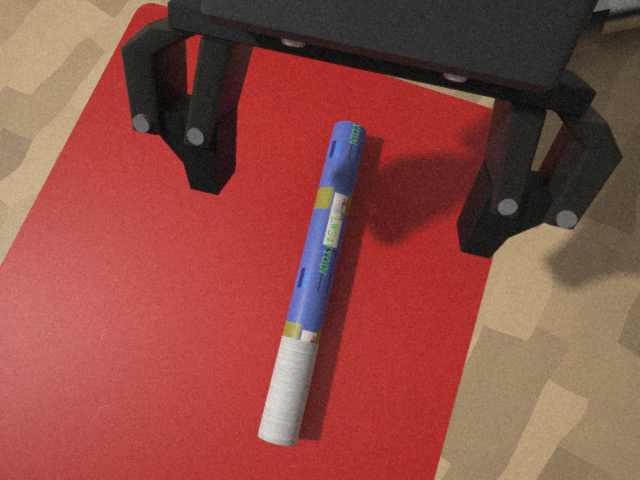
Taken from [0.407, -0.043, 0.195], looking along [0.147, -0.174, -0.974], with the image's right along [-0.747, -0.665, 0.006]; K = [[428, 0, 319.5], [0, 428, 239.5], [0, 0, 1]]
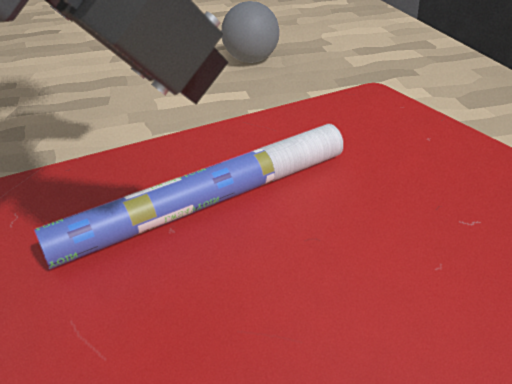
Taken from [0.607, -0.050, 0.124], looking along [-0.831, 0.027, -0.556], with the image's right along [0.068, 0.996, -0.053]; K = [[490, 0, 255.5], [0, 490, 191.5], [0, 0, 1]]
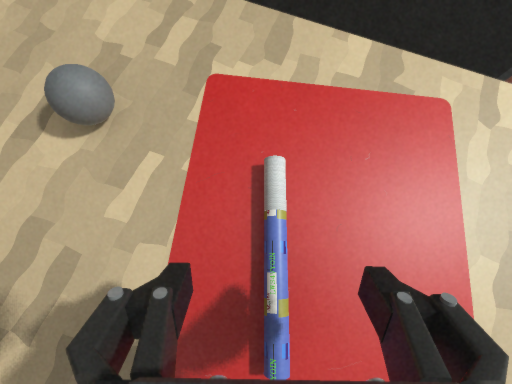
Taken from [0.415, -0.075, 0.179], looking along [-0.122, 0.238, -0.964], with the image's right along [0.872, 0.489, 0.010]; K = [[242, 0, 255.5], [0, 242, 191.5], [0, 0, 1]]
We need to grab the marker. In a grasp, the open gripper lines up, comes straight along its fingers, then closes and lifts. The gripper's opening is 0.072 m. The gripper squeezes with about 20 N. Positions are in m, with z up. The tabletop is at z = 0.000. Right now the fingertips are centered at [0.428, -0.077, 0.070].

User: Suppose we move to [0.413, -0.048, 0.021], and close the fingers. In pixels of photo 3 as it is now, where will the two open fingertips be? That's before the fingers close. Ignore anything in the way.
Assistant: [215, 220] and [324, 222]

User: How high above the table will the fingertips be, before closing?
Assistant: 0.021 m

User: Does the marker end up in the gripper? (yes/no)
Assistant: no
